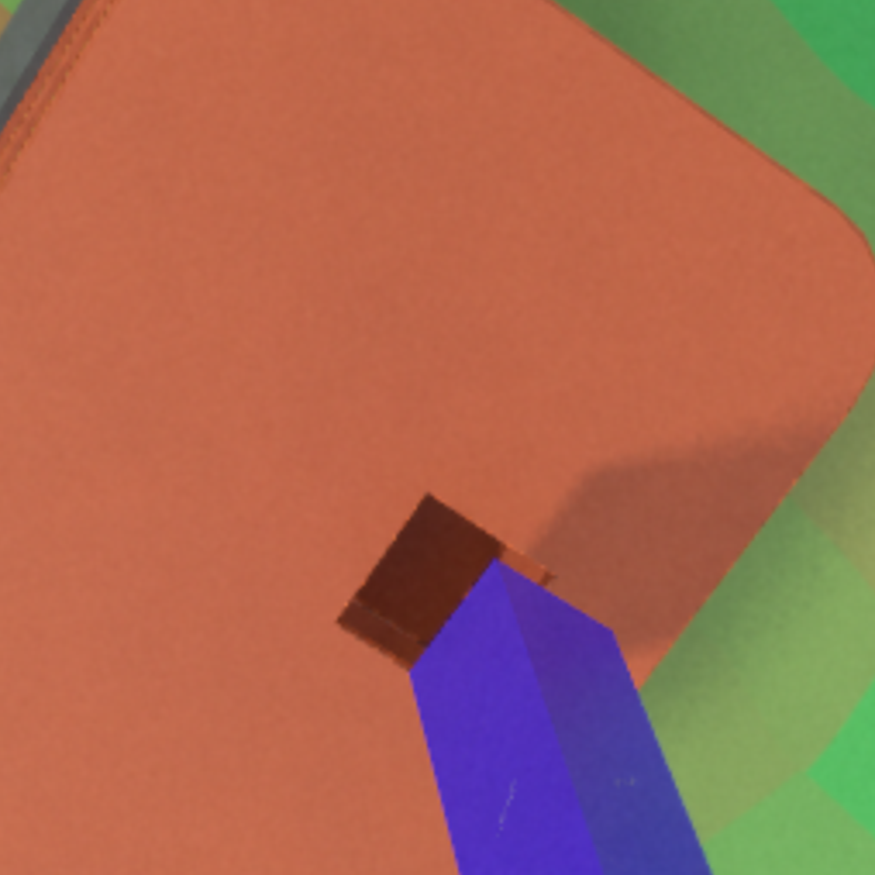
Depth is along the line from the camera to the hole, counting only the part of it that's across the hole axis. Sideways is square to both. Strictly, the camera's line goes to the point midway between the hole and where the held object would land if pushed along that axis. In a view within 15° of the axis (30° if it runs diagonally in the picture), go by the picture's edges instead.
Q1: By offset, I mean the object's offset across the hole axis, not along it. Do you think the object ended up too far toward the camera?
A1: No

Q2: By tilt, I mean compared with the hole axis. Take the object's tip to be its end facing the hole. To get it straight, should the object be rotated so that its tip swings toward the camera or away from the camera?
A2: Away from the camera

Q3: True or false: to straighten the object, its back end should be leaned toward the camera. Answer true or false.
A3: true

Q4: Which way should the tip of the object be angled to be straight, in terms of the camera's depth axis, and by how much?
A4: Away from the camera, 5°

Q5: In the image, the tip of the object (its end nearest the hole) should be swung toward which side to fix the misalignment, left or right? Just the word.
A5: left

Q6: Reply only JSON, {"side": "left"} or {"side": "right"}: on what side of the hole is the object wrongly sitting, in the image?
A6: {"side": "right"}

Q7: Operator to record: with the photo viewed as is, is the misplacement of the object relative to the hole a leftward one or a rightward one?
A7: Rightward

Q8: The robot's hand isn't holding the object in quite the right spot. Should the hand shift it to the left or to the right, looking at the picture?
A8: It should shift it to the left.
